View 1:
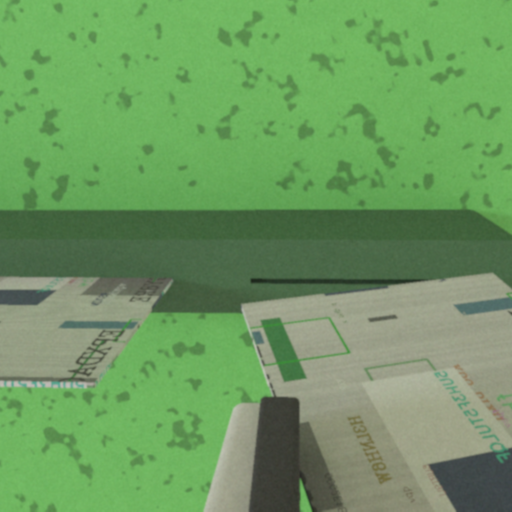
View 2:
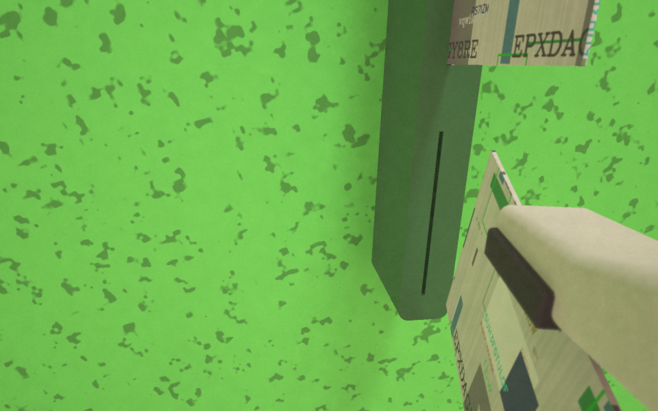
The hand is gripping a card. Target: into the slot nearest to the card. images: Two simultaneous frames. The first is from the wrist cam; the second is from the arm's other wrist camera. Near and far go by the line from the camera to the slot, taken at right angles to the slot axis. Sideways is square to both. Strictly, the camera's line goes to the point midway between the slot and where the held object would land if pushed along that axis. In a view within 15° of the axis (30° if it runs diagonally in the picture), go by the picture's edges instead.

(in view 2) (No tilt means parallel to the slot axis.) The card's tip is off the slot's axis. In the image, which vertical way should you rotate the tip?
Down
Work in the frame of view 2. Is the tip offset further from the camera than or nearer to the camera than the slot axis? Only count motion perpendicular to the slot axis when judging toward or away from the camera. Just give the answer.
further
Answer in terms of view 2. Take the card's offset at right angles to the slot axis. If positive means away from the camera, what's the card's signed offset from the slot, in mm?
+2 mm
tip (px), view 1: (372, 289)
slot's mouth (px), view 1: (367, 281)
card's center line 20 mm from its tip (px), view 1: (418, 349)
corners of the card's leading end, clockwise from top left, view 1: (248, 302), (486, 273), (485, 276), (248, 306)
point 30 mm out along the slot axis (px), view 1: (385, 332)
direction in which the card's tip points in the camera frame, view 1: [-0.23, -0.34, 0.91]
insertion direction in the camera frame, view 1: [0.06, -0.13, 0.99]
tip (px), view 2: (466, 237)
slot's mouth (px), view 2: (431, 219)
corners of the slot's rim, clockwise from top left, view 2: (439, 135), (443, 135), (424, 292), (421, 292)
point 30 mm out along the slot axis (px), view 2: (477, 263)
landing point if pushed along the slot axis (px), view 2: (442, 216)
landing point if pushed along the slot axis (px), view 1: (364, 266)
